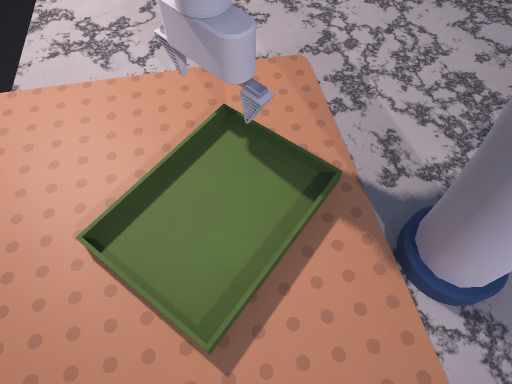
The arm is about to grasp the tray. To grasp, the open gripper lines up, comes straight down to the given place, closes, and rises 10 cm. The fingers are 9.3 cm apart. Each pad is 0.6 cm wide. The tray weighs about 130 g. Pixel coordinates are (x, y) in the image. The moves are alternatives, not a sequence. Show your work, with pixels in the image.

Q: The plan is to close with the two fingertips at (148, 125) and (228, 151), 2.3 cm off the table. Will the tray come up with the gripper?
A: Way in: clear.
Between the pads: nothing. They close 0.3 cm short of it.
Answer: No.

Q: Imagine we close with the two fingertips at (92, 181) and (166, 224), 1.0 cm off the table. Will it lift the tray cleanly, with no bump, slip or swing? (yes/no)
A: Way in: clear.
The fingers overlap it by 1.0 cm from their tips.
Width at the pads: 0.4 cm
Once gripped, the pads press on it about 5° from head-on.
Weight: about 130 g
Center of mass: (218, 209), 8.9 cm horizontally from the middle of where it's gripped
The pads can hold that.
Answer: yes
